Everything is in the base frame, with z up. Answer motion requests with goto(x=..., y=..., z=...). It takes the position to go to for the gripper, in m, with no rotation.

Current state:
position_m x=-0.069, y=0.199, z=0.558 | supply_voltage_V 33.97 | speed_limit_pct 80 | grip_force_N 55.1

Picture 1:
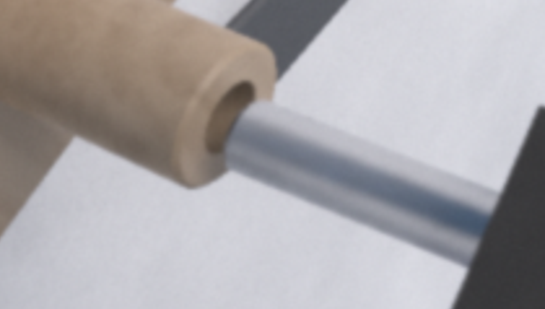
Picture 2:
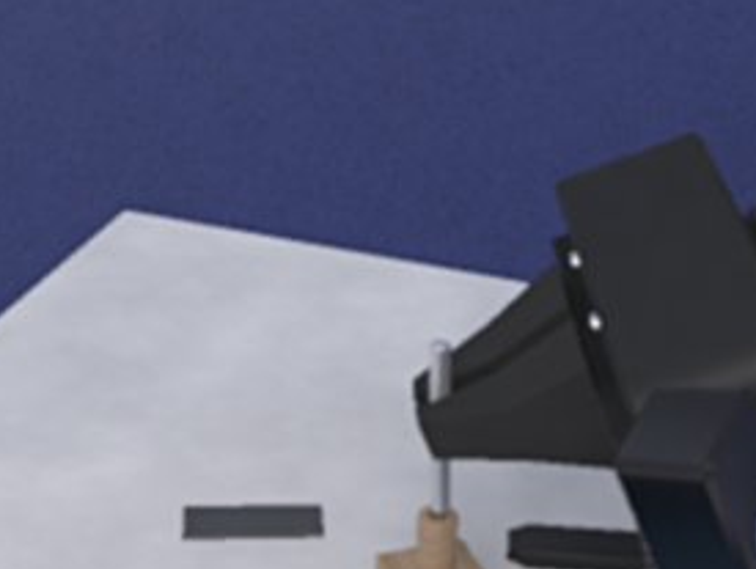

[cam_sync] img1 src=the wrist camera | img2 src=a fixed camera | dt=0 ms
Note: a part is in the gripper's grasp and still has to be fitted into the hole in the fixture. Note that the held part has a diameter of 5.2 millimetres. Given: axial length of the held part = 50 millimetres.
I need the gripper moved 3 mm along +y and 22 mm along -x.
goto(x=-0.091, y=0.202, z=0.558)
